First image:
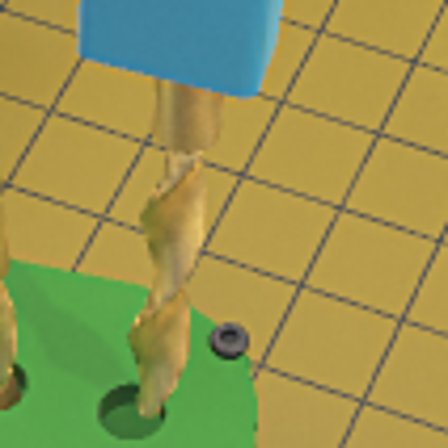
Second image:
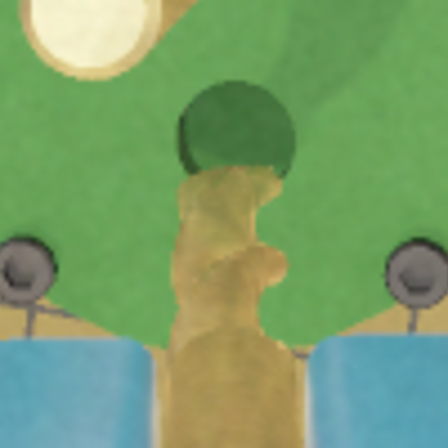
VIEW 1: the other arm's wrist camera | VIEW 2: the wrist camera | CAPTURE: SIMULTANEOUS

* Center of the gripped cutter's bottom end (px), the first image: [152, 396]
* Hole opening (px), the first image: [131, 411]
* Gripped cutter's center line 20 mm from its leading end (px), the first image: [169, 253]
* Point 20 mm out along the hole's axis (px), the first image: [127, 290]
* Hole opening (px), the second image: [235, 141]
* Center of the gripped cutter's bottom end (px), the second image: [229, 189]
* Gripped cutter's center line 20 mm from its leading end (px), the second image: [230, 292]
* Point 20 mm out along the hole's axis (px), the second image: [186, 213]
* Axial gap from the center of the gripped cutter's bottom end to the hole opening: 3.4 mm
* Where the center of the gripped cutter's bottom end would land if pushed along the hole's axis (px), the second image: [236, 177]
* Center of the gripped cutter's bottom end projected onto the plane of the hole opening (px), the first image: [152, 415]
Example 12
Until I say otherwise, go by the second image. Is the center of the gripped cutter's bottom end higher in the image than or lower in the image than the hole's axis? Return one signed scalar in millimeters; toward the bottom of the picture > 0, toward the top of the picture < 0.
+2.2
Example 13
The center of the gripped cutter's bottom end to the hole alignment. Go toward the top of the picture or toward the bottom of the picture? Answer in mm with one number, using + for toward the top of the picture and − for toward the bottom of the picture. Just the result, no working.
+2.2
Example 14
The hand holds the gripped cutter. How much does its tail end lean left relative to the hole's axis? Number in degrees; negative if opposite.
-8
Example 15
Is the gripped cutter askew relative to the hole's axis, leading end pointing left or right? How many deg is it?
8° left
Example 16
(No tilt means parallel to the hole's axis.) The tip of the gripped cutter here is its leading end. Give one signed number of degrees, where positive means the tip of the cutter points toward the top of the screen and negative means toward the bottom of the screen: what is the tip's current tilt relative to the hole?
4
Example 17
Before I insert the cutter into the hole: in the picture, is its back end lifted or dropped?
Dropped
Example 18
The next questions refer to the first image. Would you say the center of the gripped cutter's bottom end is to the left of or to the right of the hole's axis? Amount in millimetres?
2.1 mm right
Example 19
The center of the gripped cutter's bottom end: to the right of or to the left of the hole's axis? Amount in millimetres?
2.1 mm right
